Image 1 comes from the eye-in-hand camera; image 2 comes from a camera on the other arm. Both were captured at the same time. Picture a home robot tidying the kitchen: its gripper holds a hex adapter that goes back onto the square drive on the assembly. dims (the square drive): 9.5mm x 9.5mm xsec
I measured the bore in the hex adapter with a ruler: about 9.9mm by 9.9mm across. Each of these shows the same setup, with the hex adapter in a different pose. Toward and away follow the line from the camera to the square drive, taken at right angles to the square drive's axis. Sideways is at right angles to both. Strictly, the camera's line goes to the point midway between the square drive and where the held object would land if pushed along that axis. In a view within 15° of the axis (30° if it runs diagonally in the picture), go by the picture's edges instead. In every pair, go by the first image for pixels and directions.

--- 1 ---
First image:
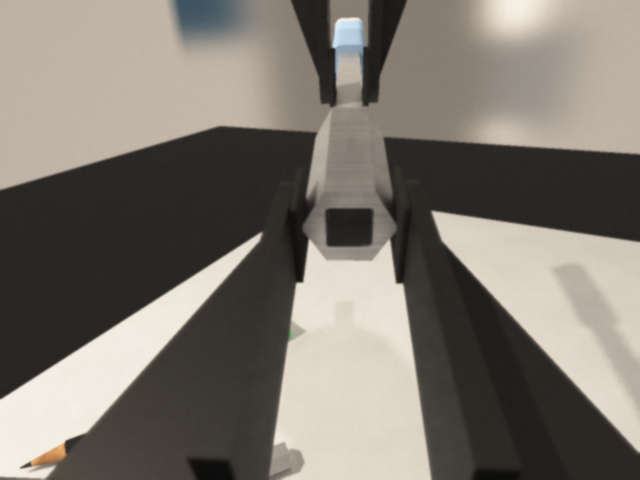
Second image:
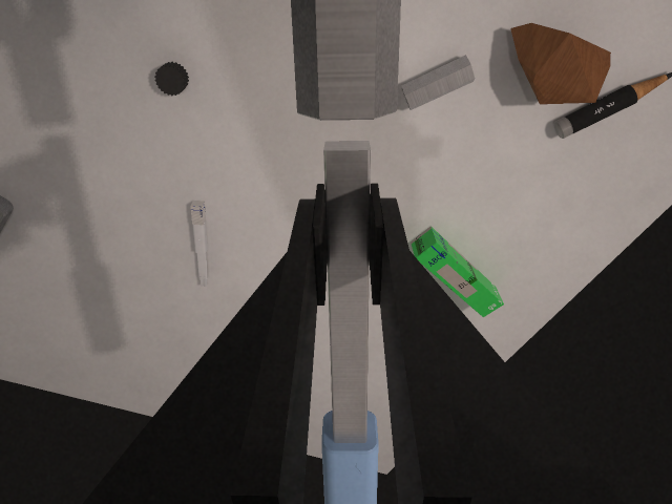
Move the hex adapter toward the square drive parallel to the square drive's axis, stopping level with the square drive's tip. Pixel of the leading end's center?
[349, 127]

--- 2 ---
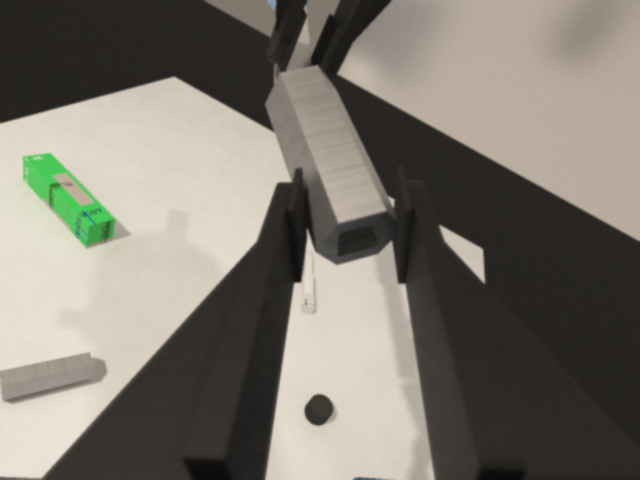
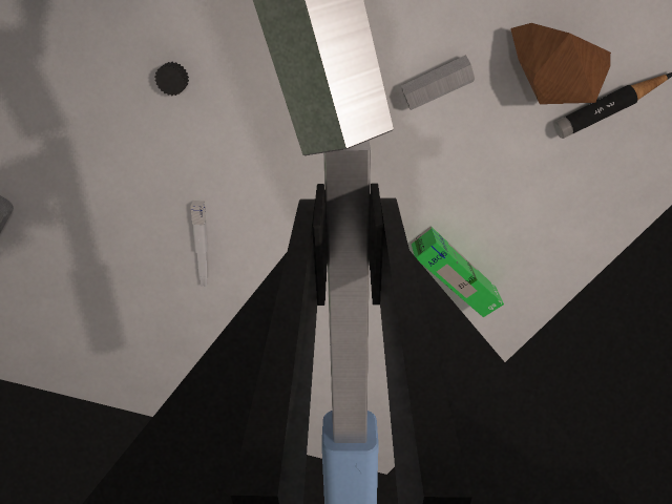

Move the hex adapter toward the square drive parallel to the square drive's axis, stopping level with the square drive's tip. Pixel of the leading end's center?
[300, 91]

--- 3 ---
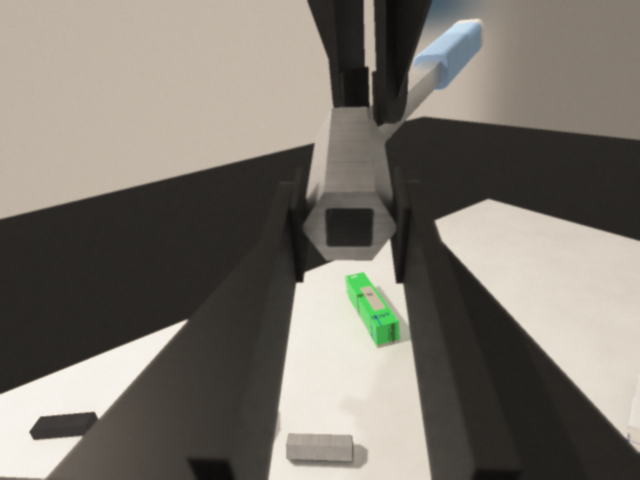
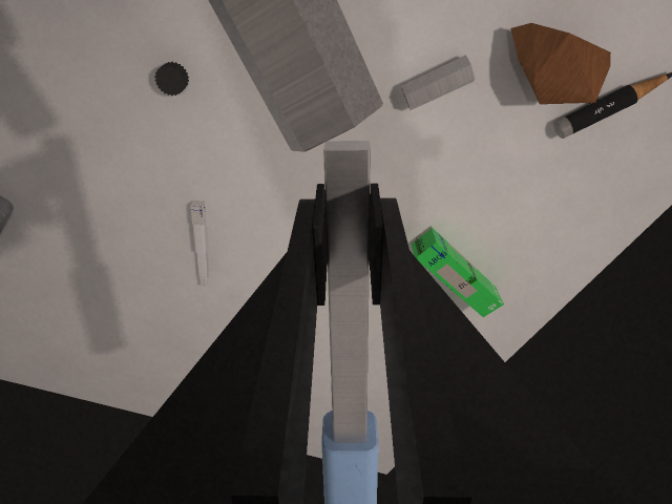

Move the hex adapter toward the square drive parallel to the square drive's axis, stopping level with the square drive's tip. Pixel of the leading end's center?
[355, 130]

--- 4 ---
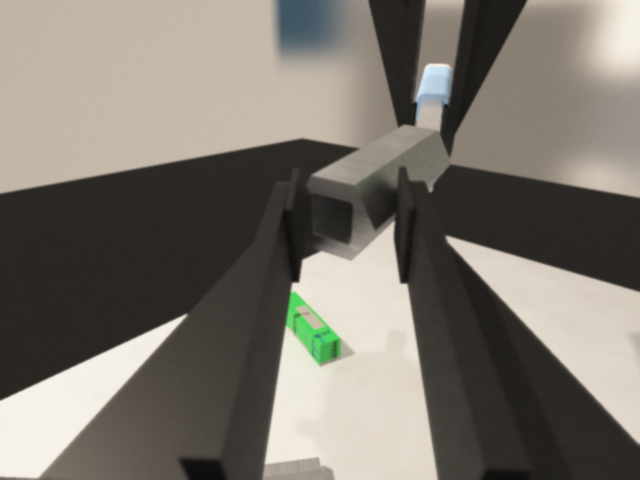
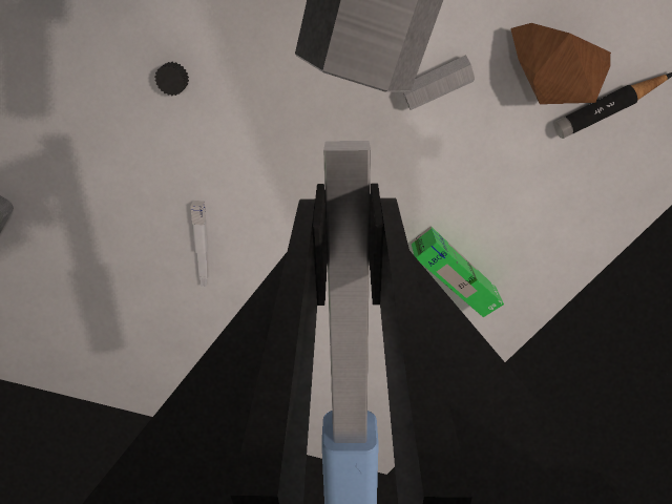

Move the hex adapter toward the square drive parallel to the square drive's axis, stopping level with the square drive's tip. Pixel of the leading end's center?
[421, 139]
